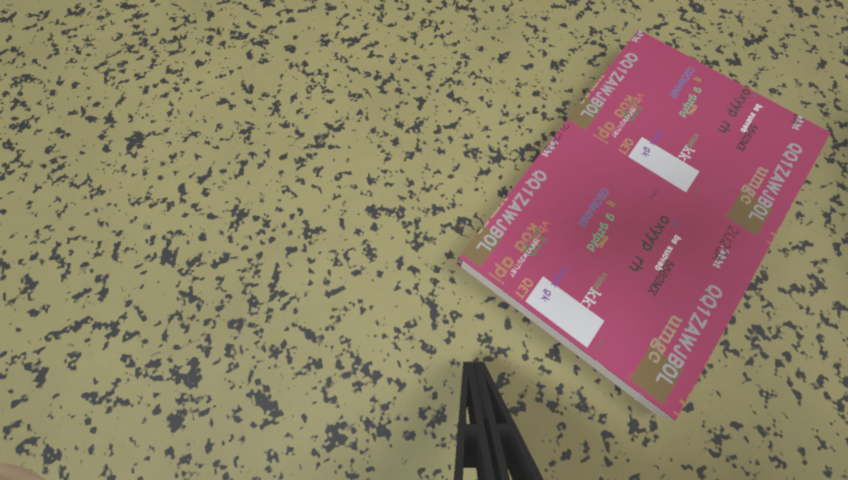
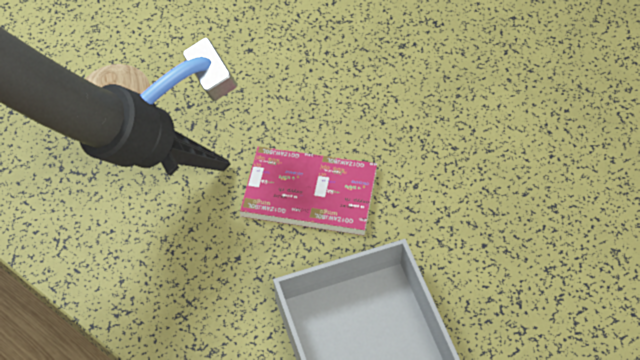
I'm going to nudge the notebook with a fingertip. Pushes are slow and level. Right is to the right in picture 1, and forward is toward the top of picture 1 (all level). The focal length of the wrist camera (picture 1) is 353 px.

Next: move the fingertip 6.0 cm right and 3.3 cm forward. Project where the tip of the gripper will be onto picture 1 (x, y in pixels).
[637, 278]

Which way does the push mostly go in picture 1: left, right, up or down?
right

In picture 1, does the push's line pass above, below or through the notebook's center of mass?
Below it

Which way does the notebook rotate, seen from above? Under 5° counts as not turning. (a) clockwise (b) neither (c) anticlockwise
c

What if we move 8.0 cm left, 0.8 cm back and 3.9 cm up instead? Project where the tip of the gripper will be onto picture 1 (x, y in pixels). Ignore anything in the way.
[136, 428]

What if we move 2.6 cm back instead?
[476, 465]
